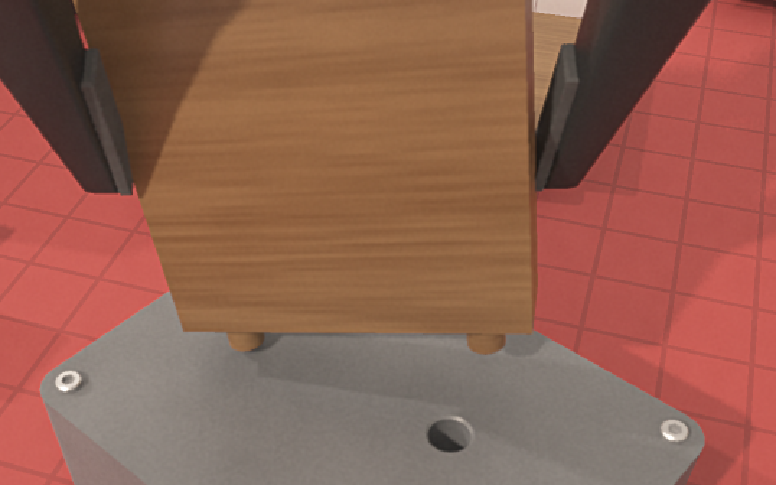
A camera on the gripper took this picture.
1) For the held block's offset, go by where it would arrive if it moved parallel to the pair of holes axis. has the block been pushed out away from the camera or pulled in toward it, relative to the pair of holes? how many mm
pushed out away from the camera, 2.3 mm
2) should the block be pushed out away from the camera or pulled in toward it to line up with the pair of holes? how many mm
pulled in toward the camera, 2.3 mm
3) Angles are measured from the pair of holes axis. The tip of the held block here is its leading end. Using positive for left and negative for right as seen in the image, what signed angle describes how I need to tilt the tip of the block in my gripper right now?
9°
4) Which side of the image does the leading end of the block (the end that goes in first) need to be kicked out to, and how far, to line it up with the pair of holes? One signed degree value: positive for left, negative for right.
9°
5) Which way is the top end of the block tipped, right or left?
It's tipped left.
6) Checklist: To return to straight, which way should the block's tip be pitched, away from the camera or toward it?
The tip should be pitched 7° away from the camera.
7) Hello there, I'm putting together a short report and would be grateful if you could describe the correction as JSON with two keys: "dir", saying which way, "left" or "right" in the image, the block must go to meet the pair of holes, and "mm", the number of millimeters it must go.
{"dir": "left", "mm": 1.7}
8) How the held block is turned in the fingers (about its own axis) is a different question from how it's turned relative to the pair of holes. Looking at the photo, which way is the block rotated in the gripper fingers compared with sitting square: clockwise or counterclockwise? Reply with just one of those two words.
clockwise
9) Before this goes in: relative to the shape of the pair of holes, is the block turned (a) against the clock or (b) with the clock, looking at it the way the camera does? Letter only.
a
